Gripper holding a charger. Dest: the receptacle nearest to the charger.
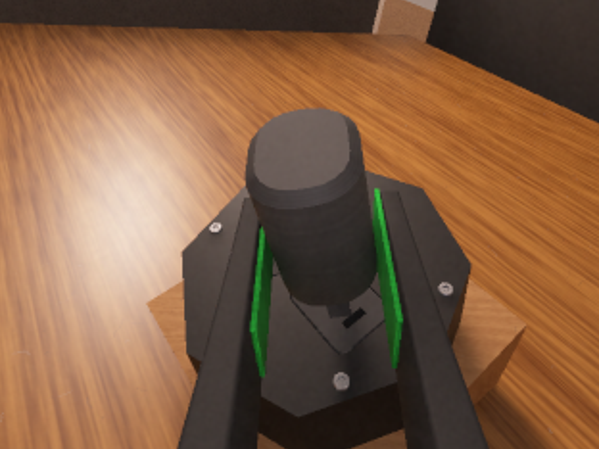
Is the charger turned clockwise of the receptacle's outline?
Yes.

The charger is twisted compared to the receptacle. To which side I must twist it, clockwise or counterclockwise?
Counterclockwise

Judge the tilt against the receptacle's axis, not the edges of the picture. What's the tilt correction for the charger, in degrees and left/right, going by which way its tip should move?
4.8° left

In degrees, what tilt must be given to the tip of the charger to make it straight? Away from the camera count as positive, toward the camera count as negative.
-3.2°

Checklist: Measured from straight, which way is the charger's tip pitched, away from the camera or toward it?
The tip is pitched 3.2° away from the camera.
